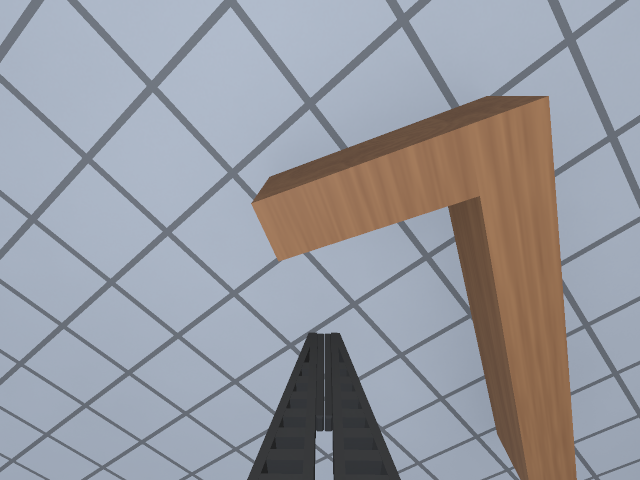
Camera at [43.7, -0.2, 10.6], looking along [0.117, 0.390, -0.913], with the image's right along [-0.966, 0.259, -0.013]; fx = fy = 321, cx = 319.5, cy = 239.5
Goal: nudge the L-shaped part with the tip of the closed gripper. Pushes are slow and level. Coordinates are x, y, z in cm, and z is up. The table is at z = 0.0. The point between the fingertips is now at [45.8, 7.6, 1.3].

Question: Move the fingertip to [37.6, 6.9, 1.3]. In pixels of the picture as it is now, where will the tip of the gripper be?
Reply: [558, 273]

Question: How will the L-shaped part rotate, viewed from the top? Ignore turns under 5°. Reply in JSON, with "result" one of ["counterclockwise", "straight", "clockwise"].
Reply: {"result": "straight"}
